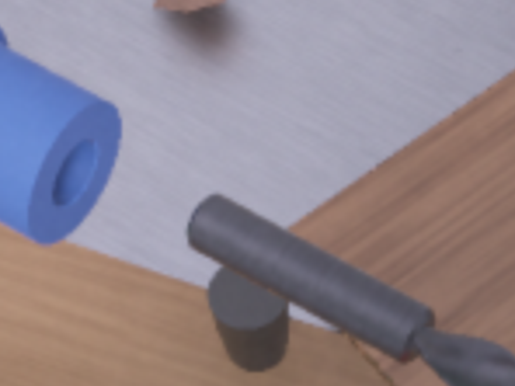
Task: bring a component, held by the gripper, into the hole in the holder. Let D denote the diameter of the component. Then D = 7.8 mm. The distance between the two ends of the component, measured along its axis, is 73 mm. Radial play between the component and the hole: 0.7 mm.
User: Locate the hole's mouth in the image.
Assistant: (75, 173)
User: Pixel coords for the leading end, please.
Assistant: (200, 218)
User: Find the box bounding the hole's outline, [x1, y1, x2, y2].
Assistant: [54, 140, 97, 207]
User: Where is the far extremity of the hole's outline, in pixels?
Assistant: (89, 181)
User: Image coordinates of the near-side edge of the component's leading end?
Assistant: (192, 213)
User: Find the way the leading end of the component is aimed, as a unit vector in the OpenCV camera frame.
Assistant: [-0.85, -0.49, 0.19]
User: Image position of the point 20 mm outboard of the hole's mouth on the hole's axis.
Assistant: (207, 245)
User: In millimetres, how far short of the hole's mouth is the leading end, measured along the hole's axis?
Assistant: 16.8 mm
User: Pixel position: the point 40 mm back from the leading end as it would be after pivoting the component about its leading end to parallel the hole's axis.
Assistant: (473, 366)
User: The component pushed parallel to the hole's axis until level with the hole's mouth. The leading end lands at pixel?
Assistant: (90, 158)
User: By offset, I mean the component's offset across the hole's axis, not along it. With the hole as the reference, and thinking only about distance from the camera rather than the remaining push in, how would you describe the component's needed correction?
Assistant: Closer to the camera
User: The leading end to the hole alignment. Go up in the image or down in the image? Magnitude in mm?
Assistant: down, 2.6 mm
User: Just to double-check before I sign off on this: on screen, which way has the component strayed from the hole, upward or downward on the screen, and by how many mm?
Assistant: Upward, 2.6 mm
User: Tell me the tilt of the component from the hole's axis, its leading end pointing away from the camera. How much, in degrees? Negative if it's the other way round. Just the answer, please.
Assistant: 0.0
